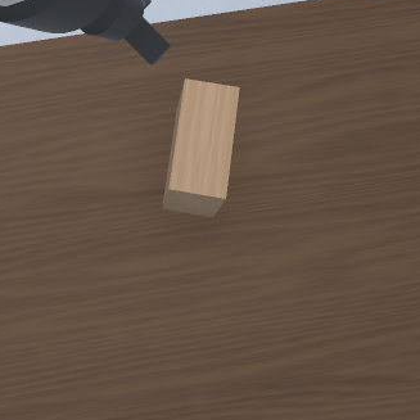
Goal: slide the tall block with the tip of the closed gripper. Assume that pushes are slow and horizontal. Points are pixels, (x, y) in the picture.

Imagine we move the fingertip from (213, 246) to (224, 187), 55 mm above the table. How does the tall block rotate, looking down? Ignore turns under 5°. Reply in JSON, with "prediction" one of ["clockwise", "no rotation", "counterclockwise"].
{"prediction": "counterclockwise"}
